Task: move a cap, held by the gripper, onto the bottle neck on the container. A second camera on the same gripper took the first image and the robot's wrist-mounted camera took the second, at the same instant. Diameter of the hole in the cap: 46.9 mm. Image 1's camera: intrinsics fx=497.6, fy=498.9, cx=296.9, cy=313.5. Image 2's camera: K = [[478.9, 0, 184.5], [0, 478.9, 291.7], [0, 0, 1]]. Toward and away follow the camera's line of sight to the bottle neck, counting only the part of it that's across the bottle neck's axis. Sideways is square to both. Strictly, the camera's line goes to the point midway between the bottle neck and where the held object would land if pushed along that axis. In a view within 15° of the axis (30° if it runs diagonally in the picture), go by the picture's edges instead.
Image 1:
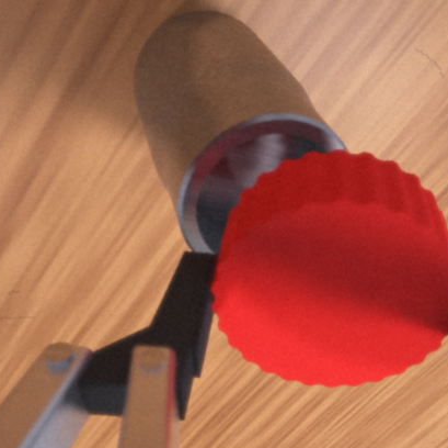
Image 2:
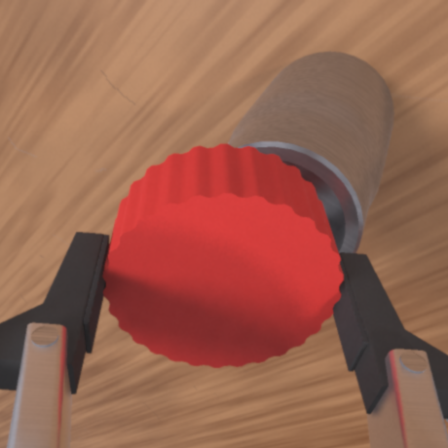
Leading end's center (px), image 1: (333, 254)
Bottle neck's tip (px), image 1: (272, 207)
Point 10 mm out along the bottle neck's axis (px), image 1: (284, 230)
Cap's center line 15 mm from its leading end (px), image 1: (335, 296)
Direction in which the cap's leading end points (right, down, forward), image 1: [0.03, -0.69, 0.72]
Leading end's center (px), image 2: (219, 241)
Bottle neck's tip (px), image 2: (273, 224)
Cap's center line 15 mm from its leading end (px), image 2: (220, 282)
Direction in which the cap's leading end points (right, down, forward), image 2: [0.03, -0.69, 0.72]
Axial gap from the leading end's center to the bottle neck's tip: 17.8 mm
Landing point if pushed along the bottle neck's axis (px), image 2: (240, 206)
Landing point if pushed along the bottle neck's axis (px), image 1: (307, 212)
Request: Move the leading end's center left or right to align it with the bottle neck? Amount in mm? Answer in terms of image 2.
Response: Right, 10.2 mm
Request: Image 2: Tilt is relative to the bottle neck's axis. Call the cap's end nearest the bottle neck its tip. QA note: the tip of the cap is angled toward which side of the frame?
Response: Left
